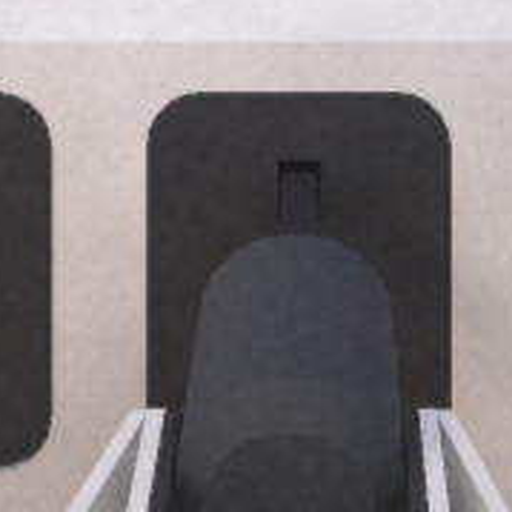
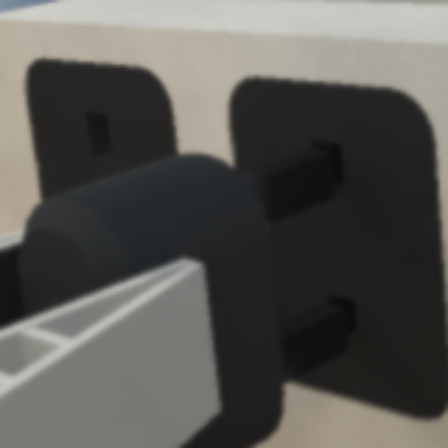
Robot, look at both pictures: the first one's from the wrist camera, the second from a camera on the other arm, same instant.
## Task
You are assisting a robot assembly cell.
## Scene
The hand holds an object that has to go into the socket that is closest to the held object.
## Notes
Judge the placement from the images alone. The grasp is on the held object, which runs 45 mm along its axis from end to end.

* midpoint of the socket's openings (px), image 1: (298, 282)
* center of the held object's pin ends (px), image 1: (299, 288)
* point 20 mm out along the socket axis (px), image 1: (294, 401)
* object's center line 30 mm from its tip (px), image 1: (293, 486)
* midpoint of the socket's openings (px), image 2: (335, 246)
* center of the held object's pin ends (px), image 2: (331, 250)
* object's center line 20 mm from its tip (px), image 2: (227, 296)
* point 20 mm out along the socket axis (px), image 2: (231, 292)
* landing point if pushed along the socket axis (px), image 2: (336, 248)
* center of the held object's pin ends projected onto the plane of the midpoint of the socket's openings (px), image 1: (299, 283)
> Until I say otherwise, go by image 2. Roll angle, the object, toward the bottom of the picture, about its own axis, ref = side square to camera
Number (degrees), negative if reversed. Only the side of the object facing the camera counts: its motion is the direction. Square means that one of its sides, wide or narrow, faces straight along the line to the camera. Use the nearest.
26
